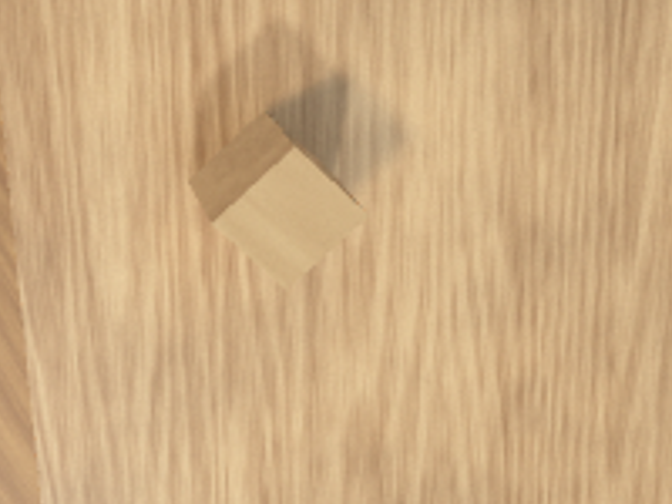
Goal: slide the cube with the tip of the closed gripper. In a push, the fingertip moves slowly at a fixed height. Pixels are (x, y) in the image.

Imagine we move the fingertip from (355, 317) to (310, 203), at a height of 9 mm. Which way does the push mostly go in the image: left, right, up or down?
up

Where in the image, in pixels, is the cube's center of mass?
(274, 198)

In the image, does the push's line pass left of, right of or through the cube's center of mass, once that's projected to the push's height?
Right of it

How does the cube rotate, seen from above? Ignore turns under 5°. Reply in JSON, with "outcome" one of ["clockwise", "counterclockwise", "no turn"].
{"outcome": "counterclockwise"}
